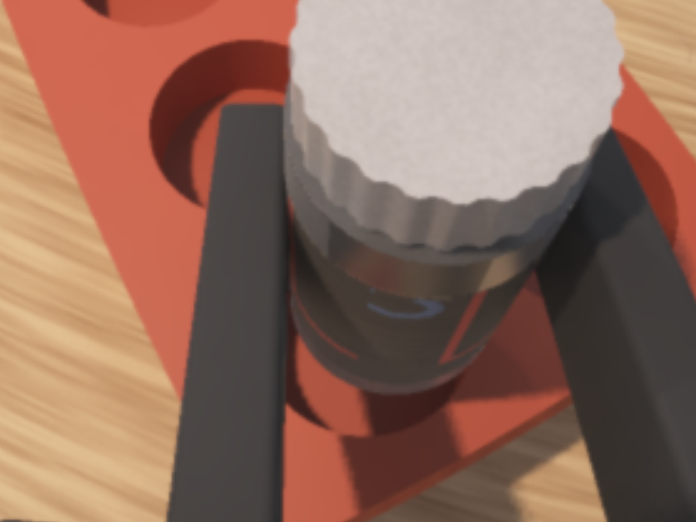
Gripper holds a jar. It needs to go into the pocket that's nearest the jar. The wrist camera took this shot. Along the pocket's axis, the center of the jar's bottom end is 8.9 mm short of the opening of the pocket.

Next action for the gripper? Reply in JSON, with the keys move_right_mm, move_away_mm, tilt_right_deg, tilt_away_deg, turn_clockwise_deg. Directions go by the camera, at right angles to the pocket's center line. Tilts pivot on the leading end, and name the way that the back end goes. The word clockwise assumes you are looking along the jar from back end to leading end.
{"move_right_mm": -3.1, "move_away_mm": -4.0, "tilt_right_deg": 0, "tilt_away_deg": 0, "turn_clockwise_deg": 0}

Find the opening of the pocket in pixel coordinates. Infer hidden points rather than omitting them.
(365, 331)

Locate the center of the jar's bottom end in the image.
(393, 298)

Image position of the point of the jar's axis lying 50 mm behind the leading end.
(426, 178)

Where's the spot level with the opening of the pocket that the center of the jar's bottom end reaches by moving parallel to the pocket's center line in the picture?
(389, 313)

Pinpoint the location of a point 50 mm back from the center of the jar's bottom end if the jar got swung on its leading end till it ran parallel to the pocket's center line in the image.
(426, 178)
